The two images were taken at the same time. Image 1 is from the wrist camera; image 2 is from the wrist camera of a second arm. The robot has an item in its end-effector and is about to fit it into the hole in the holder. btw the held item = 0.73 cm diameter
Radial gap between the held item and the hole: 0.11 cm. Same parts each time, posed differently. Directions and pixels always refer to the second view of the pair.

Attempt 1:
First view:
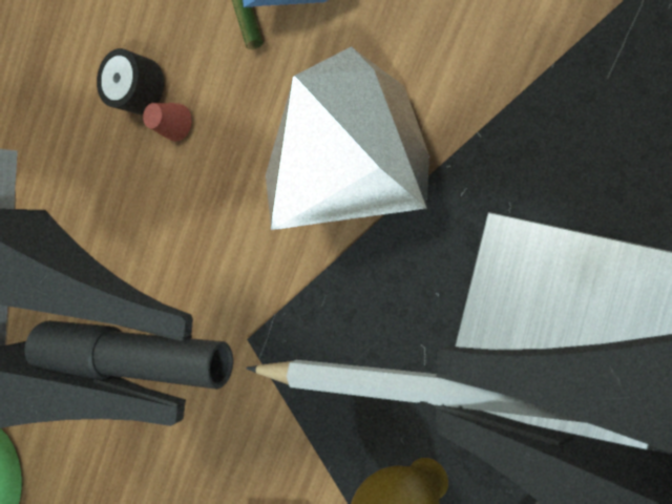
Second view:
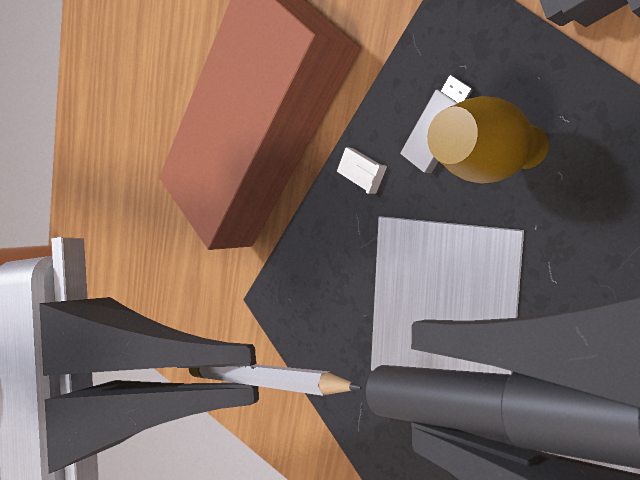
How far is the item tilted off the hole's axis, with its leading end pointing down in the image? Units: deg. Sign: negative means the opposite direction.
0.0
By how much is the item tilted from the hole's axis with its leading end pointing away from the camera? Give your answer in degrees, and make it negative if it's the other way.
0.0
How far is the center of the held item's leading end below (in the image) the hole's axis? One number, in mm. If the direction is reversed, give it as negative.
0.0
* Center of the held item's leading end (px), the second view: [360, 387]
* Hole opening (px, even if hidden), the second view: [382, 390]
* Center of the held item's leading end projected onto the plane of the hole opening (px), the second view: [382, 390]

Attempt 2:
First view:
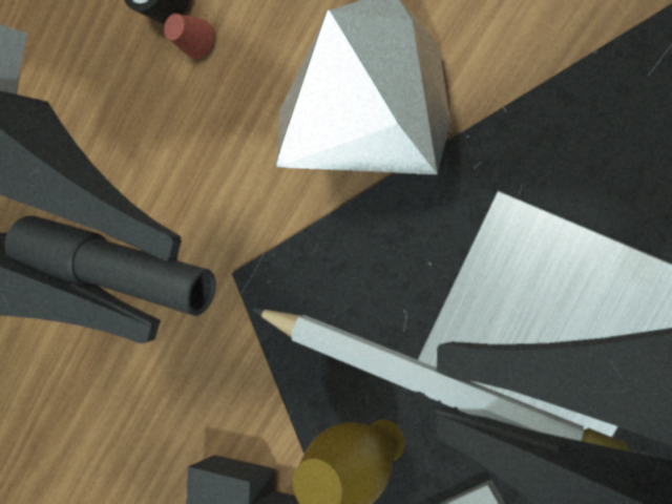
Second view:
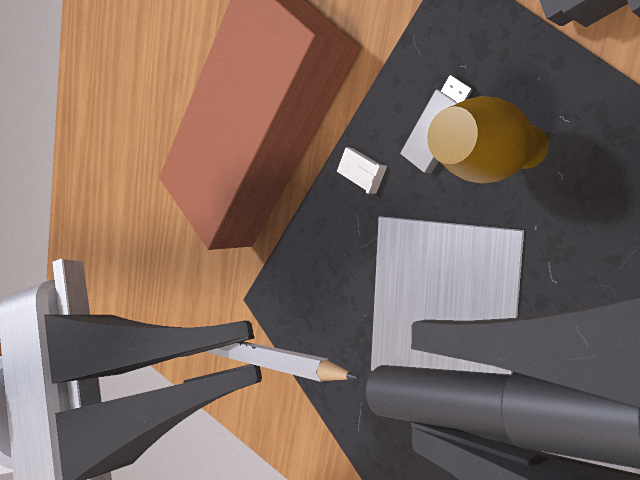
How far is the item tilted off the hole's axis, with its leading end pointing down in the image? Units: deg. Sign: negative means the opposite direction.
+5.0
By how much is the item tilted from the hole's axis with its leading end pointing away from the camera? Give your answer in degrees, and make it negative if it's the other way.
+1.3
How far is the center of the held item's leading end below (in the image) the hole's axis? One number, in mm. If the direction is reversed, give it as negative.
-2.6
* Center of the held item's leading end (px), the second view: [357, 377]
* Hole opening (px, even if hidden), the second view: [382, 390]
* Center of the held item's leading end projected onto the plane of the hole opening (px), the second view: [392, 381]

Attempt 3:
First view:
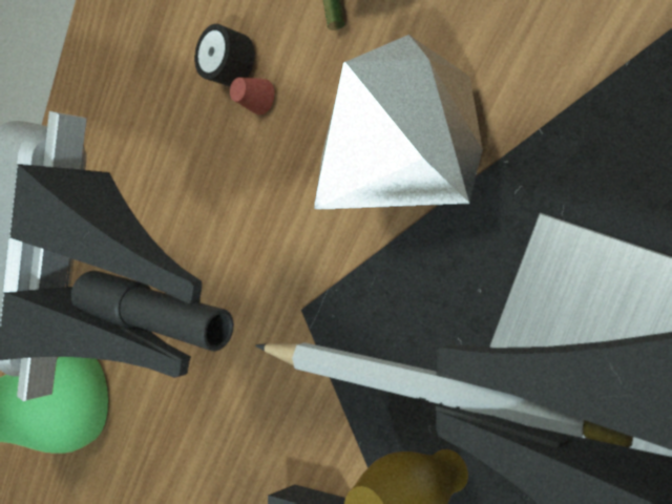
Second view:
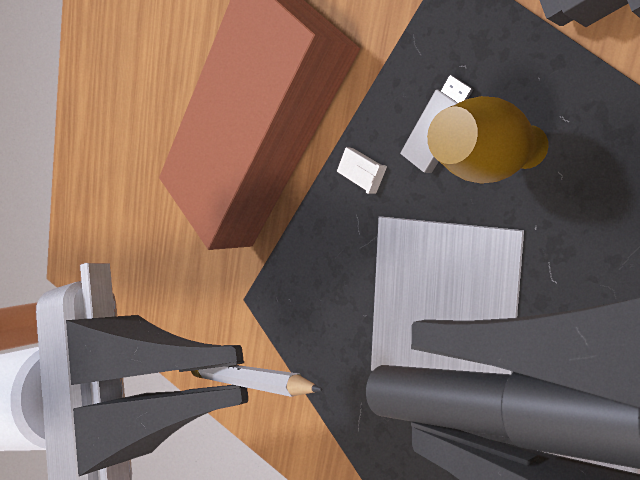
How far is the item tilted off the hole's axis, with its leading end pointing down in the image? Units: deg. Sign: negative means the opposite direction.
+1.1
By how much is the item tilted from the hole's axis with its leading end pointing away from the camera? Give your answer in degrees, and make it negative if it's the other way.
-6.9
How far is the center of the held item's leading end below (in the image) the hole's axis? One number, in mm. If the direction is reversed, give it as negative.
+1.9
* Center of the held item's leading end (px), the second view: [321, 389]
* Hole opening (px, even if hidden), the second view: [382, 390]
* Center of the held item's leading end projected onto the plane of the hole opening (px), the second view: [370, 396]

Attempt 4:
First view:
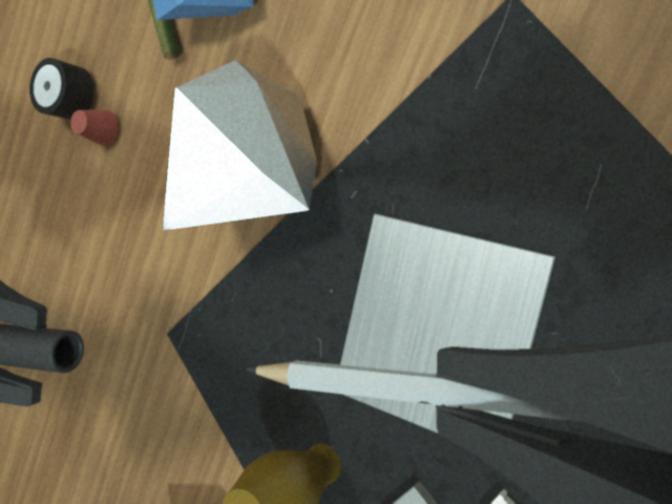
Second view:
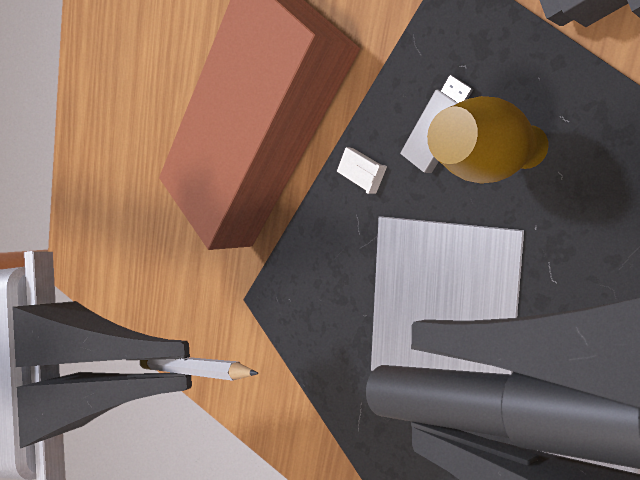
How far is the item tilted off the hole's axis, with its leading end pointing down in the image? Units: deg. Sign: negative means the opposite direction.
-0.3
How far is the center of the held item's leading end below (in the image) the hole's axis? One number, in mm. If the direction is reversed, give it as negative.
-0.6
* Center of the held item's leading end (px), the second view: [257, 373]
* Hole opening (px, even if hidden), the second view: [382, 390]
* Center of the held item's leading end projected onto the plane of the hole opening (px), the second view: [389, 388]

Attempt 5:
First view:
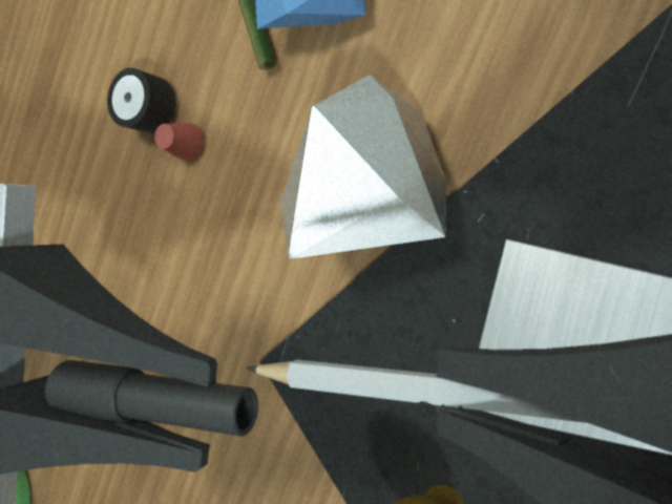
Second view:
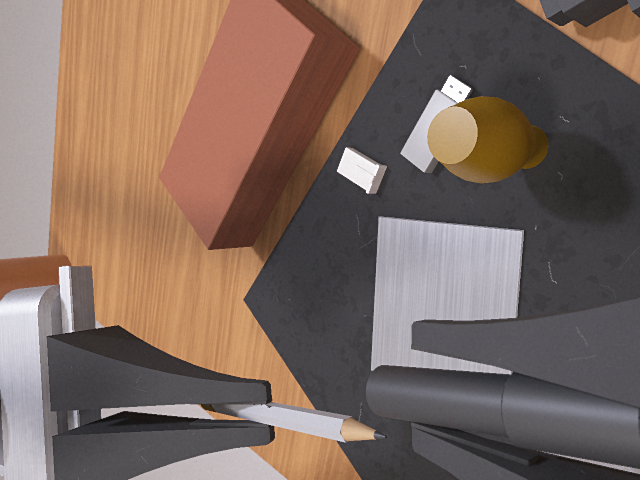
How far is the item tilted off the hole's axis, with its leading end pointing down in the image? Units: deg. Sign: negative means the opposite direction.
0.0
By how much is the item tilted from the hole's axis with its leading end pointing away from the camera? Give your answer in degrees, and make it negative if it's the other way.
0.0
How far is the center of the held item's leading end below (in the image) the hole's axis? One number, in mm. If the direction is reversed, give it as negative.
+11.5
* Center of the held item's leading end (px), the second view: [386, 436]
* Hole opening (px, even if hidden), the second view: [382, 390]
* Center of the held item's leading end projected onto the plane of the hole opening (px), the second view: [386, 437]

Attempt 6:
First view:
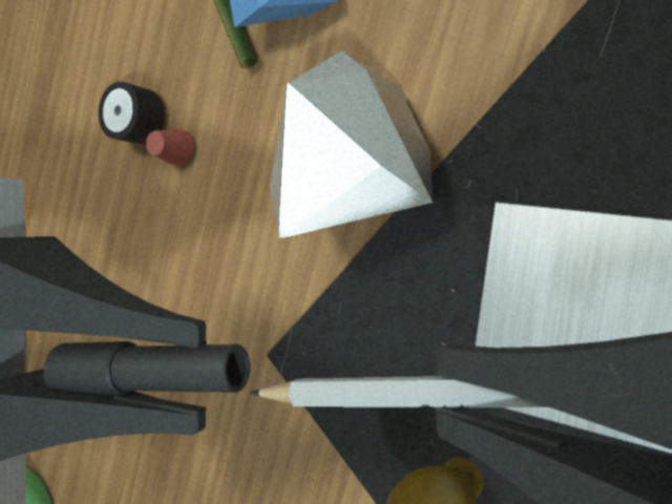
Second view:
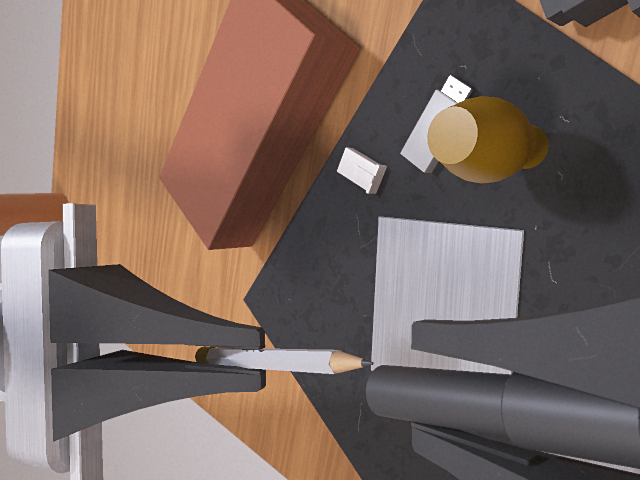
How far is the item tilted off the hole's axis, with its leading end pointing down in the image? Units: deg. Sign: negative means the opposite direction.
-1.2
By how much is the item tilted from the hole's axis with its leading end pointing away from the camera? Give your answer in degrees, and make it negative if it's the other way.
-0.4
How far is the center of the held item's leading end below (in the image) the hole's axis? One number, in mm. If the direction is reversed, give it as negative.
-6.7
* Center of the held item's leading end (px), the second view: [372, 363]
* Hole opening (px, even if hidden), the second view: [382, 390]
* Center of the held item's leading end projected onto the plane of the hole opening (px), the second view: [380, 363]
